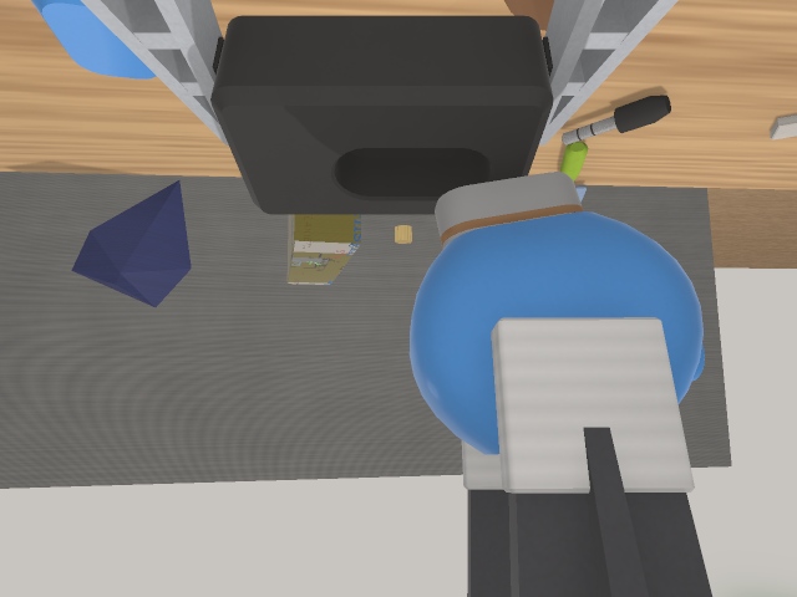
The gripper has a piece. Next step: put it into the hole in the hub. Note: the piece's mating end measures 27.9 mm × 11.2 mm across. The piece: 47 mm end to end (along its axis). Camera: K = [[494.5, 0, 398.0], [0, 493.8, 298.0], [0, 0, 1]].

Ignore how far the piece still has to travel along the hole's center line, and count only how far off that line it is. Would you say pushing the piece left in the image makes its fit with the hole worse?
No

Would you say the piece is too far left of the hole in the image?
No

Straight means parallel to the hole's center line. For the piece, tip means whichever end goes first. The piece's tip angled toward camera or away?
toward

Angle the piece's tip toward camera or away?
away

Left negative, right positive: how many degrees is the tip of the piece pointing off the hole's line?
-8.9°

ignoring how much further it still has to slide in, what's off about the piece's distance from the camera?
it's too far
